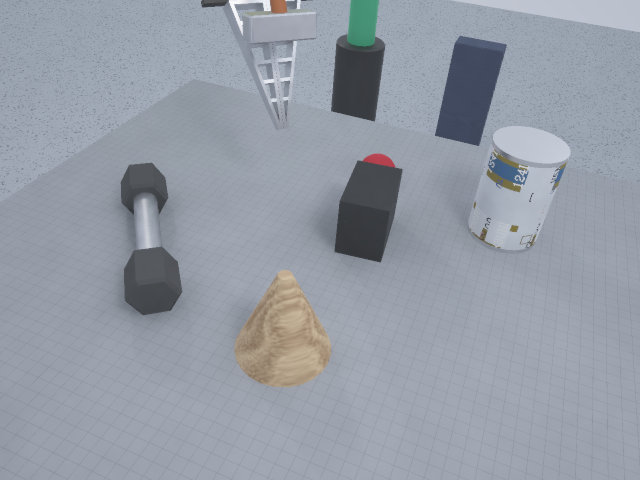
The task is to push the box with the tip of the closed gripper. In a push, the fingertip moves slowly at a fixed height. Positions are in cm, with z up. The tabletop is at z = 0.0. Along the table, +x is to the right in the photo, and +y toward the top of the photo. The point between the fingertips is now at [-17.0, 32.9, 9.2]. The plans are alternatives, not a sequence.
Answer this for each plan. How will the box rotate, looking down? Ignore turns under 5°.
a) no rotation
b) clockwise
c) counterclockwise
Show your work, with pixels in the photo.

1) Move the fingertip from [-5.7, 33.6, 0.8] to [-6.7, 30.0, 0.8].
Center of mass: [369, 210]
Path: [379, 197] to [373, 215]
Looking along the push, its line passes 0.3 cm left of the center of mass.
That leaves almost no lever to turn it.
Answer: a

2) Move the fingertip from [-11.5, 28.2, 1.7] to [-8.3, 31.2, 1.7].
Center of mass: [369, 210]
Path: [330, 216] to [358, 201]
Looking along the push, its line passes 3.0 cm left of the center of mass.
Pushing on the left turns it clockwise.
Answer: b

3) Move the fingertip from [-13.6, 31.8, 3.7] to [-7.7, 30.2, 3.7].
Center of mass: [369, 210]
Path: [311, 181] to [367, 192]
Looking along the push, its line passes 2.4 cm left of the center of mass.
Pushing on the left turns it clockwise.
Answer: b
